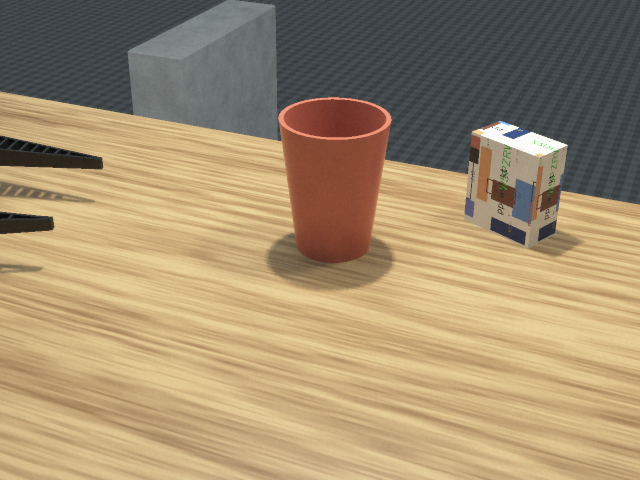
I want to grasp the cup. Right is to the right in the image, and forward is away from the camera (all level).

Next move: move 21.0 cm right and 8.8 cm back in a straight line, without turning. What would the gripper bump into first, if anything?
The cup
